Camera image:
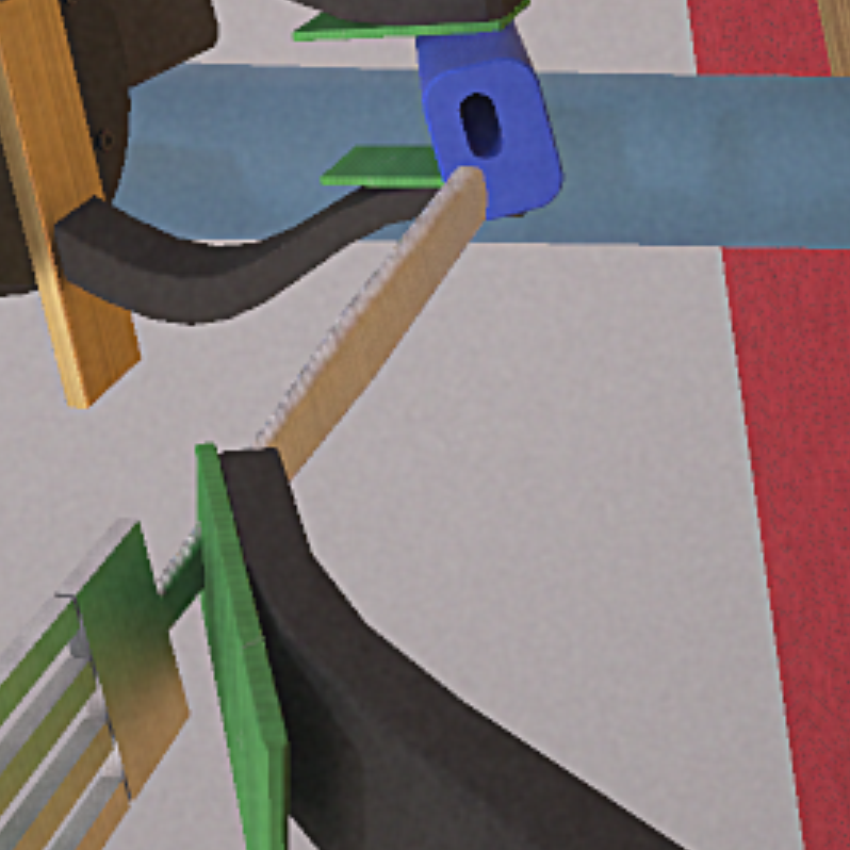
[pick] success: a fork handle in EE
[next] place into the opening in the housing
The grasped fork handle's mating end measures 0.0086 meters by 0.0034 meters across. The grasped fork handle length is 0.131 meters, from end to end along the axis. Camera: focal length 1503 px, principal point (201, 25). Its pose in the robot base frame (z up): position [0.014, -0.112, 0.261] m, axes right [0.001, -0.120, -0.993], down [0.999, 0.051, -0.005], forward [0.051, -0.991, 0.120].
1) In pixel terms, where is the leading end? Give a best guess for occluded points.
(478, 184)
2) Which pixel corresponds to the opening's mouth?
(481, 126)
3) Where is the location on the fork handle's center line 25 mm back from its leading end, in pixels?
(418, 263)
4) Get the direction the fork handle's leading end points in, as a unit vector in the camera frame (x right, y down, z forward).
[0.44, -0.29, 0.85]
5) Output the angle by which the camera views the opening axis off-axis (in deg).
17
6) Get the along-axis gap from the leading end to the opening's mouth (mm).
28.7
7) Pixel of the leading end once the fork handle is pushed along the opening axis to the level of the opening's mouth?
(465, 124)
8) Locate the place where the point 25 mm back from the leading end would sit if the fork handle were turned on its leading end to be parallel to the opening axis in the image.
(492, 252)
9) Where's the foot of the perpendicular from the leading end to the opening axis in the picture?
(496, 186)
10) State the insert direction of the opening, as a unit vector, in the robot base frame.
[-0.17, -0.99, 0.01]
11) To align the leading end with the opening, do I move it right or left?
right
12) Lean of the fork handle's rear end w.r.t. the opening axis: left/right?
left
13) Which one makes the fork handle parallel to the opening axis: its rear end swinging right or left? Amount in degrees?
21° right
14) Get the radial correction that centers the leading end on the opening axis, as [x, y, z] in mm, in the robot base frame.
[0.2, -0.1, -2.5]
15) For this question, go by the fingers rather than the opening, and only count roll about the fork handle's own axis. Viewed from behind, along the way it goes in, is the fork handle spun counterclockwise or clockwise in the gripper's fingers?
counterclockwise
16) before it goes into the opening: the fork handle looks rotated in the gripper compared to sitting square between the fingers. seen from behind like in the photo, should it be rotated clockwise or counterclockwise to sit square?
clockwise
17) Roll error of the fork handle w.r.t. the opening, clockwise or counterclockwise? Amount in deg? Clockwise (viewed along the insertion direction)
4° clockwise
